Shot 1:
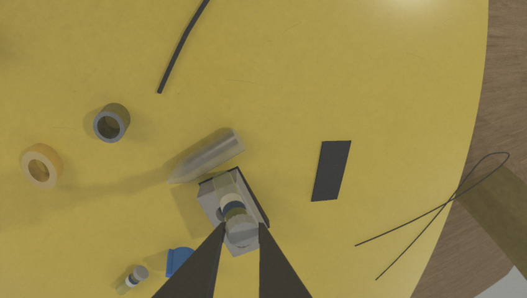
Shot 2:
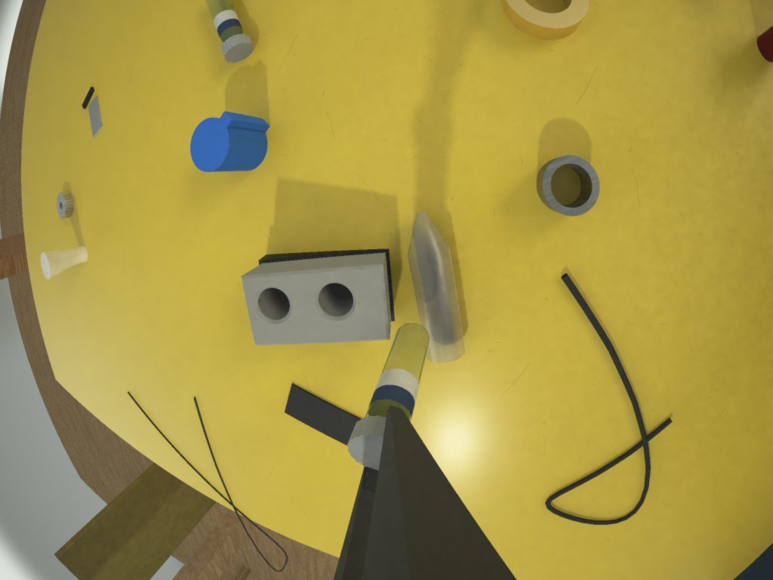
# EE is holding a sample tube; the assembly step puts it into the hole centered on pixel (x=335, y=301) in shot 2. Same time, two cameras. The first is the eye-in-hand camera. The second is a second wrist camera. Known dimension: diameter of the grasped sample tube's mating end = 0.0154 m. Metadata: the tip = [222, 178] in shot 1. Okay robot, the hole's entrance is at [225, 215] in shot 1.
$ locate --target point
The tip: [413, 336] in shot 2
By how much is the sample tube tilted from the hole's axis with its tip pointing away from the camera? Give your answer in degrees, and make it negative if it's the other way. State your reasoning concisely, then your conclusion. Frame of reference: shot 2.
If it were straight, the sample tube would be seen about 24° from end-on
It's seen about 36° from end-on
Its back end leans 36 - 24 = 12° farther from the camera, so its tip points closer to the camera
Answer: -12
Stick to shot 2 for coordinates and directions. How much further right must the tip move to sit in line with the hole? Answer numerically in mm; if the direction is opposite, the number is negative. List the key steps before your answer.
Tip at [413, 336], hole at [335, 301]
Gap along the axis ≈ 10.8 mm
Pushed straight in, it lands at [412, 327]
Its miss has a component of 81.3 px right
Scale that way ≈ 2.09 px/mm
Offset = 81.3 / 2.09 = 38.9 mm
Answer: -38.9
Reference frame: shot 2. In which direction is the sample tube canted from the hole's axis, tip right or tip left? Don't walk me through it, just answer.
right
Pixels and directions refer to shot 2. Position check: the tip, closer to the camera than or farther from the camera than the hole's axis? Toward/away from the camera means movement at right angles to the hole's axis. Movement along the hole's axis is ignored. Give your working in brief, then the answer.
Shot 2: tip at [413, 336], hole at [335, 301]
Shot 1: tip at [222, 178], hole at [225, 215]
Let g be the gap along the axis, d the offset away from shot 2's camera, and s the offset to the right in shot 2
s ≈ 38.9 mm
In shot 2 it looks -2.9 mm out along the axis: 0.36 g + 0.88 d - 0.3 s = -2.9
In shot 1 it looks -27.7 mm out along the axis: 0.52 g - 0.23 d - 0.82 s = -27.7
Solving: g = 10.6 mm, d = 5.6 mm
Answer: farther
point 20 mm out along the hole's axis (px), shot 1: [224, 227]
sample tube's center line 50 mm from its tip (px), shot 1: [236, 217]
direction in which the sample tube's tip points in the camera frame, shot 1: [-0.30, -0.40, 0.86]
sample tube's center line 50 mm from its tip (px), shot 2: [388, 416]
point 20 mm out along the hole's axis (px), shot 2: [327, 315]
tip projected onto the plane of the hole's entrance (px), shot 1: [222, 173]
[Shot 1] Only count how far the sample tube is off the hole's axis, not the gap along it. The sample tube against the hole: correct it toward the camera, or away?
away
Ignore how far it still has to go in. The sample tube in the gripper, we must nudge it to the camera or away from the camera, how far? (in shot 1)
Away from the camera, 38.8 mm.
